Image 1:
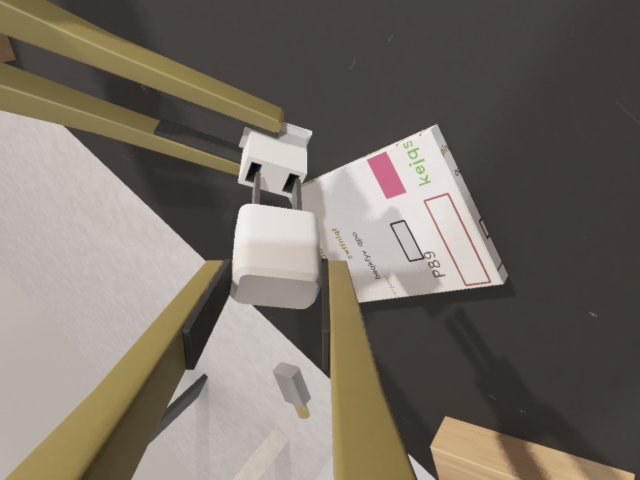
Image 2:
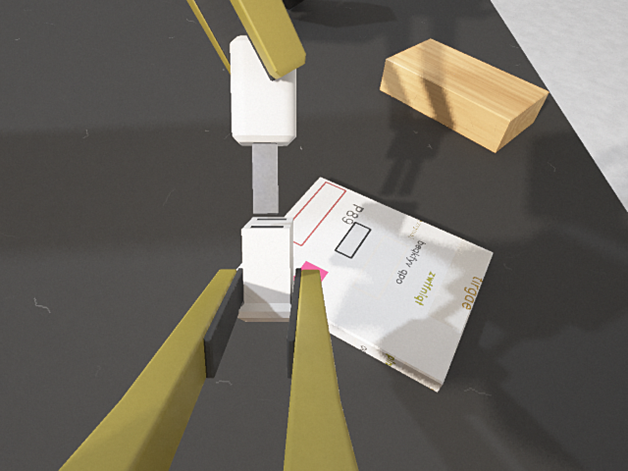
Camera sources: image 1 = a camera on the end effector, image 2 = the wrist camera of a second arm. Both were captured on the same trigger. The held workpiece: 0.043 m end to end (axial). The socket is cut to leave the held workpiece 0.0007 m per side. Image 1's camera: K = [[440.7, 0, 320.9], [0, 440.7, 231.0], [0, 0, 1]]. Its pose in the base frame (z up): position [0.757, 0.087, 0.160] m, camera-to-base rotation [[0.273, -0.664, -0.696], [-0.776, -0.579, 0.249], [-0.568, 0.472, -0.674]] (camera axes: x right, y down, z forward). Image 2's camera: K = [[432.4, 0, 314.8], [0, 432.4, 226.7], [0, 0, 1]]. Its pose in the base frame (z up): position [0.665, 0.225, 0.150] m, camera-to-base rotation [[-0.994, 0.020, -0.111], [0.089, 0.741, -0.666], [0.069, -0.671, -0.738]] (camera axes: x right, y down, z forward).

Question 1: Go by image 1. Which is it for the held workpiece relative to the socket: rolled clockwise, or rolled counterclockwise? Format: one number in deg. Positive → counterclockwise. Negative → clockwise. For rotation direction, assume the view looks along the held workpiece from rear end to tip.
7
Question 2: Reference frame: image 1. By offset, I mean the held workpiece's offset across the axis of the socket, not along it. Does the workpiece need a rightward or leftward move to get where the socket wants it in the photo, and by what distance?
Leftward, 1.5 mm
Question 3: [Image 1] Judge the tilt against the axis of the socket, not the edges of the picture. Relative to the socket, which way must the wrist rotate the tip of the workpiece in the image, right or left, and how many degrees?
Right, 2 degrees
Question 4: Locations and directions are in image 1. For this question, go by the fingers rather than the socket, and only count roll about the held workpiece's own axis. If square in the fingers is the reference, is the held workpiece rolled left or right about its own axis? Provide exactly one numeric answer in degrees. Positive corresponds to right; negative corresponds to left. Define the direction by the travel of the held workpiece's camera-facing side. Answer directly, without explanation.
15
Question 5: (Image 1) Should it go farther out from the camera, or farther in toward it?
Farther out from the camera, 0.9 mm.
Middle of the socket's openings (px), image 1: (272, 178)
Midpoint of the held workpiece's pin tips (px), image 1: (276, 182)
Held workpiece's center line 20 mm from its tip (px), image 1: (276, 228)
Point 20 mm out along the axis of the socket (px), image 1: (269, 222)
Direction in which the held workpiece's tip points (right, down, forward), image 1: [-0.06, -0.74, 0.67]
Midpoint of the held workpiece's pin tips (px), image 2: (265, 211)
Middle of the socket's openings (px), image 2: (269, 222)
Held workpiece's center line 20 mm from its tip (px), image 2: (264, 136)
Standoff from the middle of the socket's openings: 2.8 mm
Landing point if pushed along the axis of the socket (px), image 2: (265, 222)
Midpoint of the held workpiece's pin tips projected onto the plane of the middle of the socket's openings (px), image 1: (277, 176)
